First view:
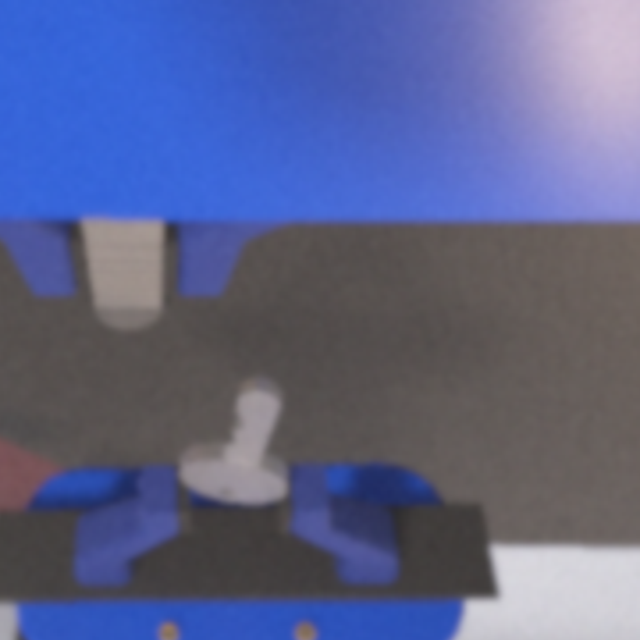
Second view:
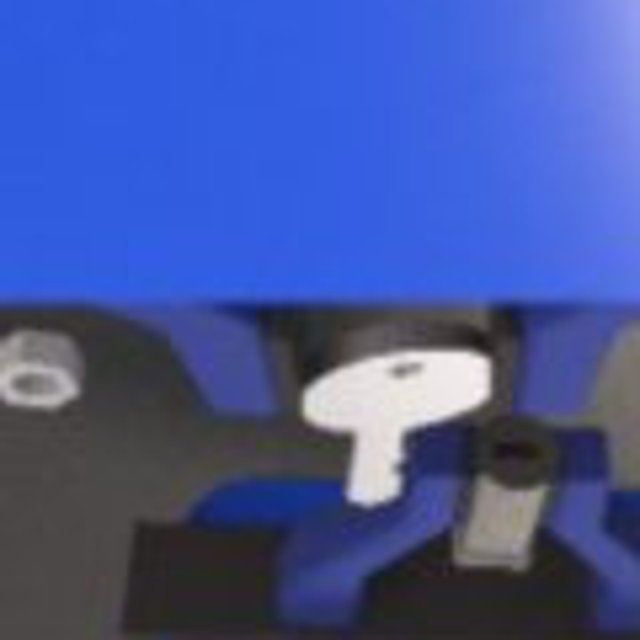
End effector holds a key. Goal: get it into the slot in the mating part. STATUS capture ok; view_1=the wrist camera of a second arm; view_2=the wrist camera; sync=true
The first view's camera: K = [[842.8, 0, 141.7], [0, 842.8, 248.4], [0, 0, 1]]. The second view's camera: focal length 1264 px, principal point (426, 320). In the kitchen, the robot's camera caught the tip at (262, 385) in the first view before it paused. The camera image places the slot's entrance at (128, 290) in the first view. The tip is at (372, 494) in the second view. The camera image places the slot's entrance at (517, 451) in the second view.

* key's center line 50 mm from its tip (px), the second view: (406, 341)
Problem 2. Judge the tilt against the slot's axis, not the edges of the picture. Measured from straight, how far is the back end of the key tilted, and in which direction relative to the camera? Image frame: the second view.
8°, toward the camera
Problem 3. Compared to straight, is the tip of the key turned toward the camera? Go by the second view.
No
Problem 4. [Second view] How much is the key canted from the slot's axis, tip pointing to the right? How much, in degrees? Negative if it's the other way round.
-4
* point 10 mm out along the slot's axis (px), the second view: (526, 418)
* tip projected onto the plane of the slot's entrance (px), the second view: (369, 524)
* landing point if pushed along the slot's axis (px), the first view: (269, 366)
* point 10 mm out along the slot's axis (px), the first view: (129, 314)
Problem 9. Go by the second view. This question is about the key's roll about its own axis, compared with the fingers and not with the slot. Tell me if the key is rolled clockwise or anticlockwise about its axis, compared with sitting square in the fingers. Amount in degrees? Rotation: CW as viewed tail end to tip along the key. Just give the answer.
anticlockwise, 10 degrees
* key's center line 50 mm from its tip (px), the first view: (228, 490)
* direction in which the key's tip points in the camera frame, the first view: [0.03, -0.58, -0.82]
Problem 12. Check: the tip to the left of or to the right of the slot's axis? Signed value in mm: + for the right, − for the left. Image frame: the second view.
-19.1
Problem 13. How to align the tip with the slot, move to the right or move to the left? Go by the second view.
right
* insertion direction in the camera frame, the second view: [-0.07, 0.56, 0.83]
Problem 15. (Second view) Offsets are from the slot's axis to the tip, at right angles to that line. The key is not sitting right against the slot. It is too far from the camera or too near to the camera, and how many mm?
Too near to the camera, by 16.0 mm.
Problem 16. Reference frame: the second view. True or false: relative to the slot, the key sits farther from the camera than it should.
False
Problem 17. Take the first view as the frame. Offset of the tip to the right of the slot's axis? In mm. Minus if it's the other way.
+23.1
